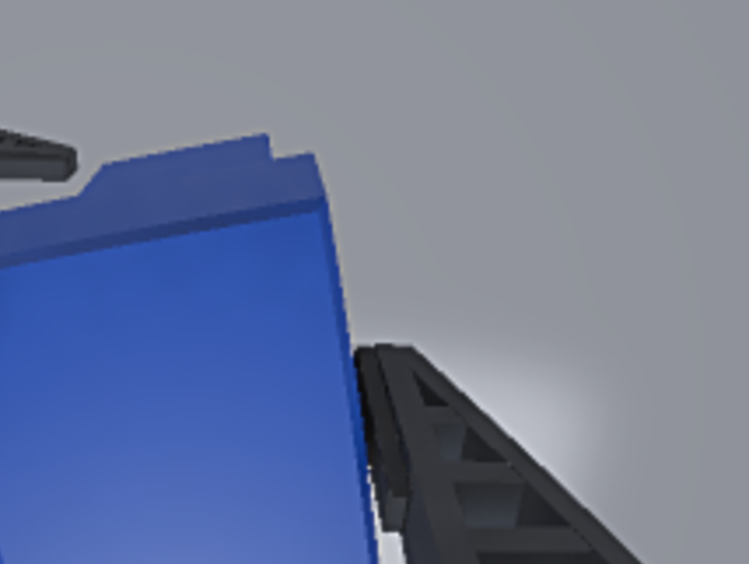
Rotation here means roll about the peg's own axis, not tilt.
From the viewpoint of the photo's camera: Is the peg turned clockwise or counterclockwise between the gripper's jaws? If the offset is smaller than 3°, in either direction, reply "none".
counterclockwise

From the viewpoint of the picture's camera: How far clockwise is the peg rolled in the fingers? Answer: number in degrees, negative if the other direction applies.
-13
